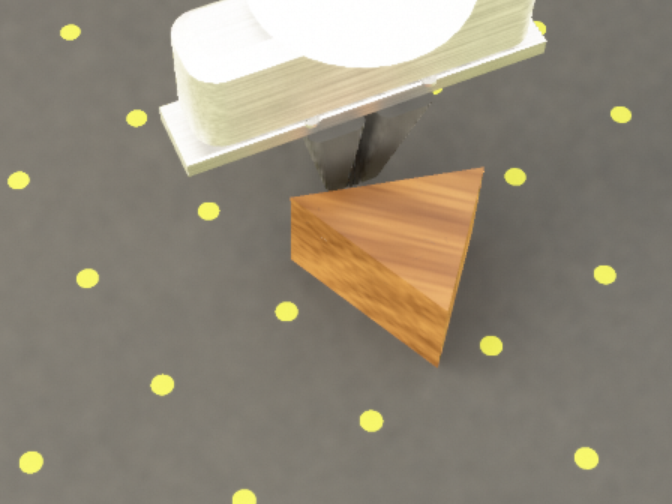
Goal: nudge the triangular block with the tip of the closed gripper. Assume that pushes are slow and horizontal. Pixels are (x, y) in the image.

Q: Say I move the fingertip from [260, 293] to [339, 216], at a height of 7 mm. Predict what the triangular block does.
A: It slides, and turns clockwise by about 55° (seen from above).
